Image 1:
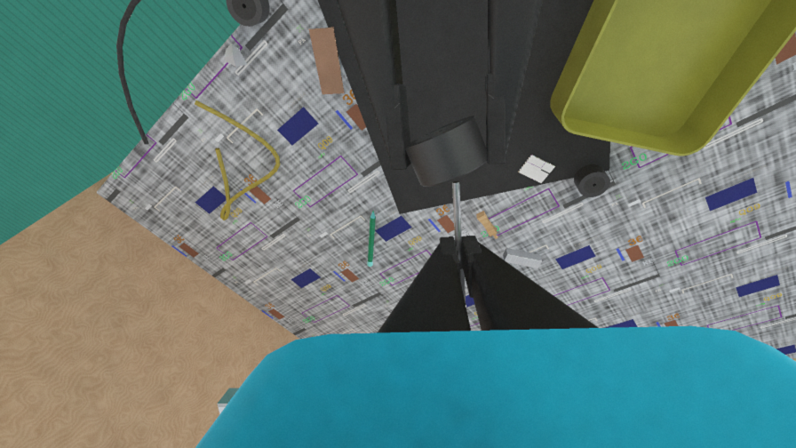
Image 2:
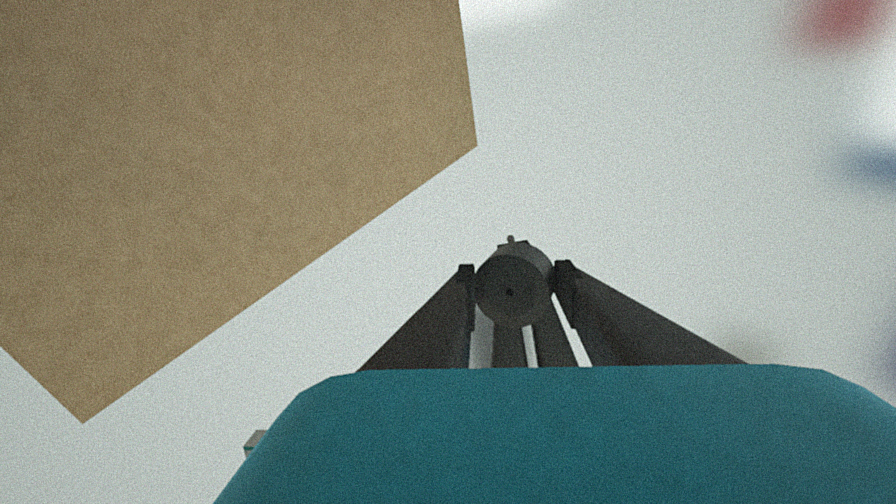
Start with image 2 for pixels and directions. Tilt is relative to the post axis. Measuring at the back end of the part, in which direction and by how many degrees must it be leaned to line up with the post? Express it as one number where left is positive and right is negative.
-19°
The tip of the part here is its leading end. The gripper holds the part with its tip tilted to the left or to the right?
The tip is tilted to the right.
